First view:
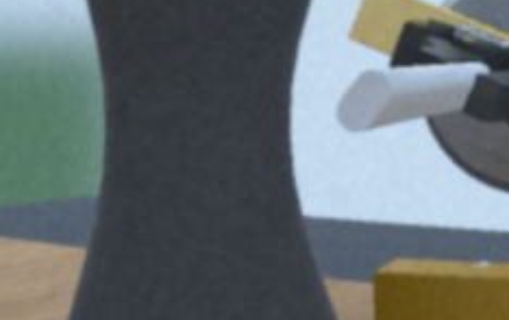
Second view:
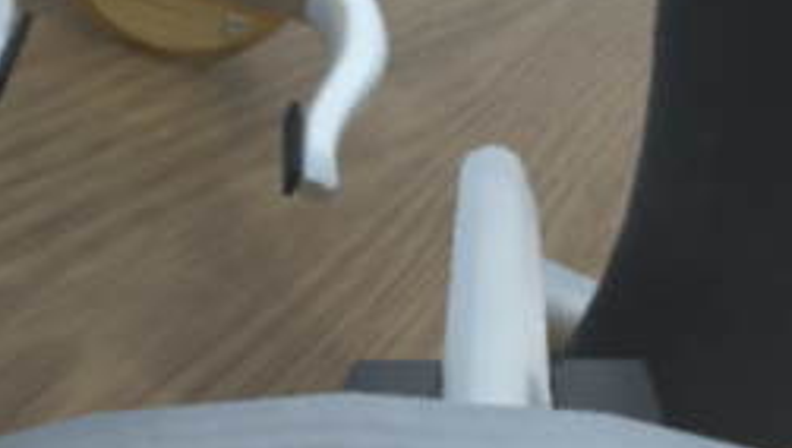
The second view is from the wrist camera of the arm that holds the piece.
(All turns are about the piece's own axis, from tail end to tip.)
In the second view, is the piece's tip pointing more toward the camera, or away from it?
Away
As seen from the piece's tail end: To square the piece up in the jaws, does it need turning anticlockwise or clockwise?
Clockwise
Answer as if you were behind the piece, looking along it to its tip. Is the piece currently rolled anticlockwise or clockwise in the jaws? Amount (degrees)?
Anticlockwise, 18 degrees
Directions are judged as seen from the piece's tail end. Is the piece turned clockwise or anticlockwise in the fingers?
Anticlockwise
